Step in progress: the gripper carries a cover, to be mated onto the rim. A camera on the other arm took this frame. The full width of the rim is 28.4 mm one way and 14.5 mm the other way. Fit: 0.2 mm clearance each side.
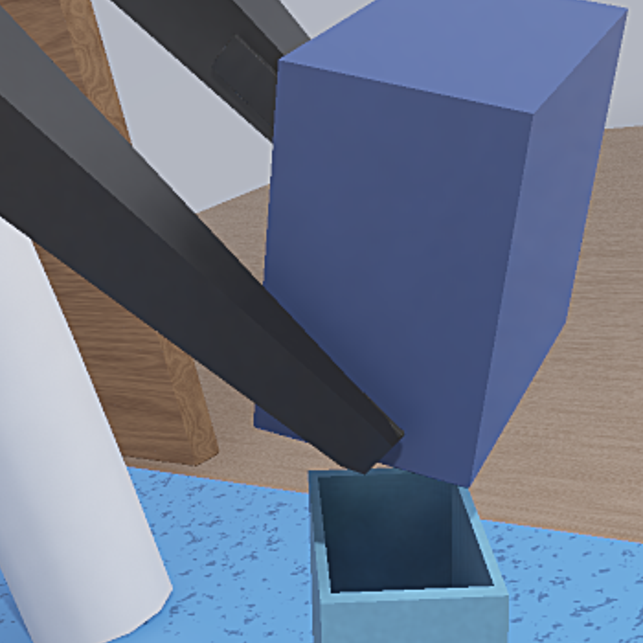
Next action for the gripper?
Tilt the cover's back end 7° left and 12° away from the camera, pivoting on its leading end. Twist it 24° counterclockwise, as seen from its back end. Shift the cover 0.22 cm left and 0.73 cm towards the camera. Then push it straight on.

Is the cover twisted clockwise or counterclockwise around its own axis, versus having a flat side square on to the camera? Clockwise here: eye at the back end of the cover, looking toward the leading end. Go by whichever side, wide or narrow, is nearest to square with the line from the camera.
clockwise

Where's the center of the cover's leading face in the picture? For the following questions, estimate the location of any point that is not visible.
(422, 372)

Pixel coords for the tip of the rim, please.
(397, 526)

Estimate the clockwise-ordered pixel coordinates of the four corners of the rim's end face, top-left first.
(307, 470), (459, 464), (509, 595), (320, 603)

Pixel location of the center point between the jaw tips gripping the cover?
(451, 379)

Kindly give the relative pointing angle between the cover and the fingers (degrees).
58

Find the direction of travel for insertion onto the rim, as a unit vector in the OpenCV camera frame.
[0.02, 0.94, 0.35]

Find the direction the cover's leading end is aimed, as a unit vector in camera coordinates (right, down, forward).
[-0.09, 0.84, 0.53]

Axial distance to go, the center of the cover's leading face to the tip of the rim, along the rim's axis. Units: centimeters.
1.15 cm

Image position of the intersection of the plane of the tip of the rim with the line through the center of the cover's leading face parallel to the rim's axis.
(422, 494)

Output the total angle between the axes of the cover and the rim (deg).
14
